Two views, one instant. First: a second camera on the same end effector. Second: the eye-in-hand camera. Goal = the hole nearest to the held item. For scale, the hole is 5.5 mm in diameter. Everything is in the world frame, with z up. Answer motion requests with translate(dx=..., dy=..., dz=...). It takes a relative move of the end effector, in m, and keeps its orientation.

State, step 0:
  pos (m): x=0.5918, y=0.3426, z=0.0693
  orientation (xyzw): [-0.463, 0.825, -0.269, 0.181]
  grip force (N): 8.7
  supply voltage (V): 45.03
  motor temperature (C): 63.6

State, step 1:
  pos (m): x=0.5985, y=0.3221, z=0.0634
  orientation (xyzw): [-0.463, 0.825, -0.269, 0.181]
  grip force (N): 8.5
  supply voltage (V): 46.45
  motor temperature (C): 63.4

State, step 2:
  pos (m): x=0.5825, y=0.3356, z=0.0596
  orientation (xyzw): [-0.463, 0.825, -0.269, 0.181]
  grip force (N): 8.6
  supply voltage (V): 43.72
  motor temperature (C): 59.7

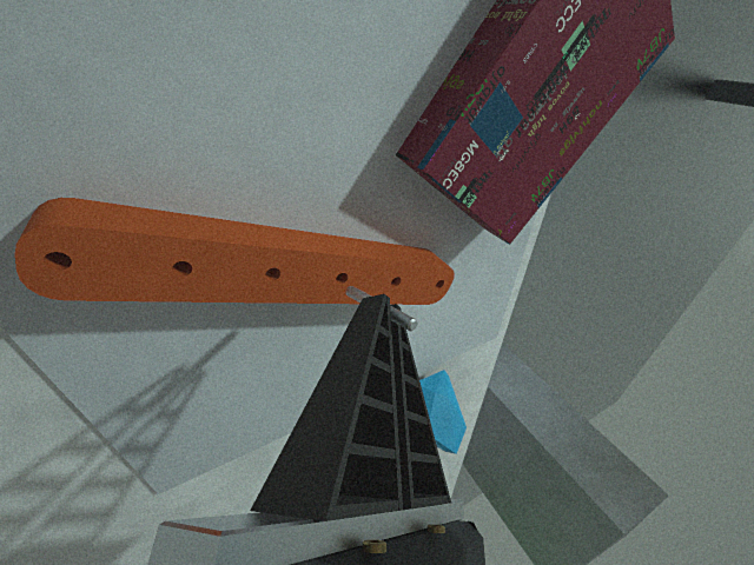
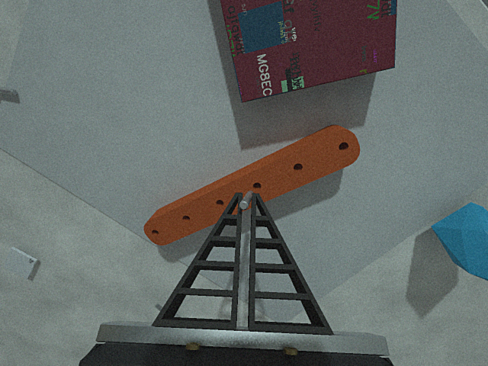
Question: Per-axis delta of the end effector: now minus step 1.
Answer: x=-0.0160, y=0.0135, z=-0.0038
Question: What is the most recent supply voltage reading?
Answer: 43.72 V
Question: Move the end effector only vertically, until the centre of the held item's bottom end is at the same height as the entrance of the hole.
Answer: translate(dx=0.0000, dy=0.0000, dz=-0.0120)
